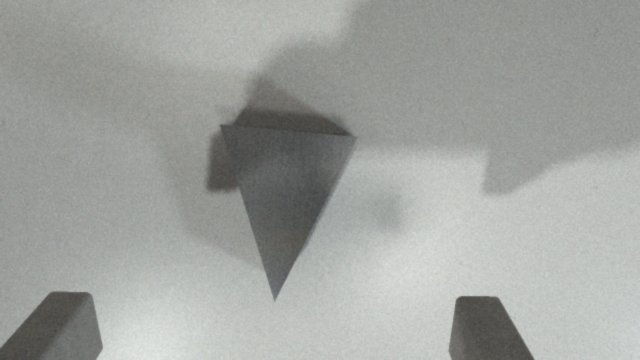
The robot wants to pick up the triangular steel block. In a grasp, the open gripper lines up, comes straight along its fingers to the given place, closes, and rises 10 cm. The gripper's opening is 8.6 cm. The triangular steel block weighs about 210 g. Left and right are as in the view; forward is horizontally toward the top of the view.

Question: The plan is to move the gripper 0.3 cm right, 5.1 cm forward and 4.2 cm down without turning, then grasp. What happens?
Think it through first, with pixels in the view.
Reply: Open fingertips: (158, 114) and (428, 118)
Their height above the table: 1.7 cm
Way in: clear.
The fingers overlap it by 0.8 cm from their tips.
Width at the pads: 4.2 cm
Once gripped, the pads press on it head-on.
Weight: about 210 g
Center of mass: (286, 185)
The pads can hold that.
Answer: It's held firmly, and lifts cleanly.
